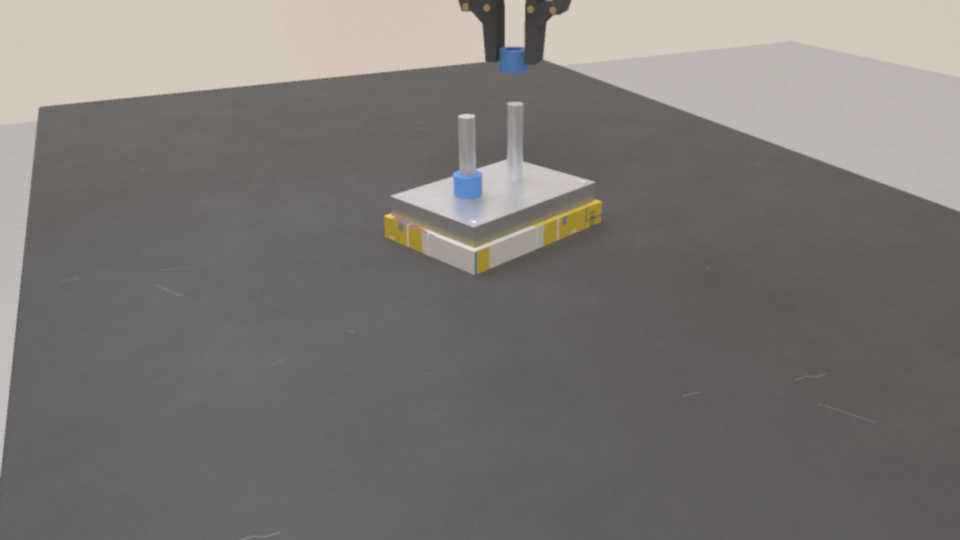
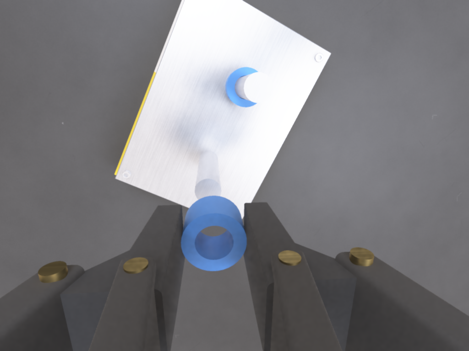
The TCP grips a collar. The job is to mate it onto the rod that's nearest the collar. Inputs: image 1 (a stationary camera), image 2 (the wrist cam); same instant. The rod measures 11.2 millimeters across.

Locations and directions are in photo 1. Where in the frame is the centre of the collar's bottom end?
(514, 70)
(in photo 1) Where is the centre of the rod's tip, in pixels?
(515, 103)
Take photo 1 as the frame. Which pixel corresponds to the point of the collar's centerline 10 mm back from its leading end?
(514, 55)
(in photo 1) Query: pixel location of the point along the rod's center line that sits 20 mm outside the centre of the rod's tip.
(515, 74)
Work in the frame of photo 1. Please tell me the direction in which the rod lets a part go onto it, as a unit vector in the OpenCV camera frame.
[0.01, 0.91, 0.42]
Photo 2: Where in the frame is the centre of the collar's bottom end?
(213, 221)
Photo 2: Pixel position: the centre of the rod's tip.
(208, 191)
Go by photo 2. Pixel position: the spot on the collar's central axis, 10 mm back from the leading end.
(214, 235)
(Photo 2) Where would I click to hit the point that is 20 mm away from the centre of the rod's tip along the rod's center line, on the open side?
(207, 211)
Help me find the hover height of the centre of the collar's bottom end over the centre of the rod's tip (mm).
22.1
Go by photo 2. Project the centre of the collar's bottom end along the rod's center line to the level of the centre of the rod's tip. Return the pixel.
(212, 198)
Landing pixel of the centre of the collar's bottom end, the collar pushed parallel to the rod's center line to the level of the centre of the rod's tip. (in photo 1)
(514, 102)
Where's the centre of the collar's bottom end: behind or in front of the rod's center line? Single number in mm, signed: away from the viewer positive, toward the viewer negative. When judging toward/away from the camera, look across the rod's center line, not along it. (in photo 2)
3.1
